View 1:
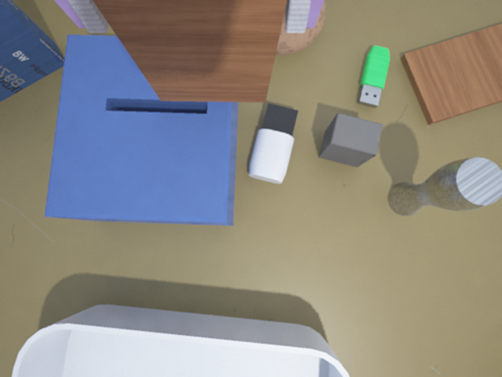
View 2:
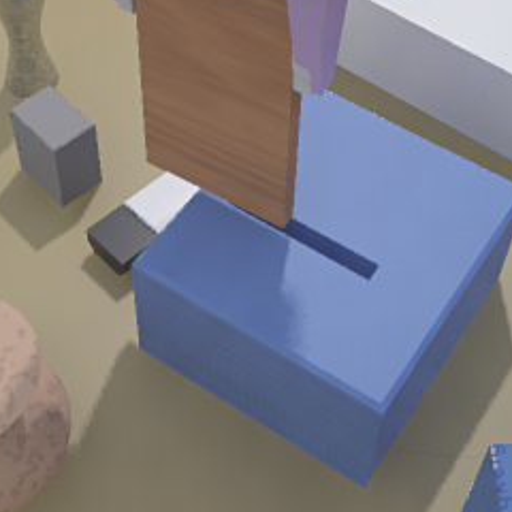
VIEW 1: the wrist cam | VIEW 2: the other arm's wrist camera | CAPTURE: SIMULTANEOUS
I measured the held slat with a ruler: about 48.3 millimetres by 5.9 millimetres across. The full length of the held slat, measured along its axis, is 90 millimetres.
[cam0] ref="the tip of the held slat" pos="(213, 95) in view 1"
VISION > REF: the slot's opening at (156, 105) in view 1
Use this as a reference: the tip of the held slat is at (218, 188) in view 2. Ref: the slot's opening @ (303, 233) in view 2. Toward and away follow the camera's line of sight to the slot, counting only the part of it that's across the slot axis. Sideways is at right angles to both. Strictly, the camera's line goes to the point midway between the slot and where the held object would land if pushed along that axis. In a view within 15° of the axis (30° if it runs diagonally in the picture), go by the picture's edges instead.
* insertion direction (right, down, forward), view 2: [-0.01, 0.62, 0.78]
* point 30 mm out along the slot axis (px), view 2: (309, 171)
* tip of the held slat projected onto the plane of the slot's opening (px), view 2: (218, 199)
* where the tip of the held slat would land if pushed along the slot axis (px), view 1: (215, 100)
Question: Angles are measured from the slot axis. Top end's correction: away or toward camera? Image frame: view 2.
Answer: toward
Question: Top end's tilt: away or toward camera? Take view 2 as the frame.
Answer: away
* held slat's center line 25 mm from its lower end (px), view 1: (208, 70)
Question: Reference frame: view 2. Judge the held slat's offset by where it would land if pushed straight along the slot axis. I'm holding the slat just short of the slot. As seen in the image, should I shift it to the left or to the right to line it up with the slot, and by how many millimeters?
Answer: To the right, 26 mm
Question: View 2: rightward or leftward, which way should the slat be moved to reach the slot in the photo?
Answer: rightward
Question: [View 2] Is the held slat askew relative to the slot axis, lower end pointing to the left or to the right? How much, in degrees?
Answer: 1° right
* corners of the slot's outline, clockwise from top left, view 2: (240, 189), (380, 265), (369, 280), (228, 203)
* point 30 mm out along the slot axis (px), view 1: (132, 74)
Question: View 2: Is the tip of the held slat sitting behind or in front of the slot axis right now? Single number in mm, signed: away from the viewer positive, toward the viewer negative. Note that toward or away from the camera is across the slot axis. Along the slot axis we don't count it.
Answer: 11
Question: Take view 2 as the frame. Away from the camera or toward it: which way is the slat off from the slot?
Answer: away
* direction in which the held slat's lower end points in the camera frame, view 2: [-0.01, 0.67, 0.74]
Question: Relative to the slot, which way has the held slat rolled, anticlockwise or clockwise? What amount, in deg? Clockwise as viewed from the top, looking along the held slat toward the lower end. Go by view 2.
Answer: 2° anticlockwise
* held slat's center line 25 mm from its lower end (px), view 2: (218, 130)
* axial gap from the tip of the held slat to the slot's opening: 5 mm
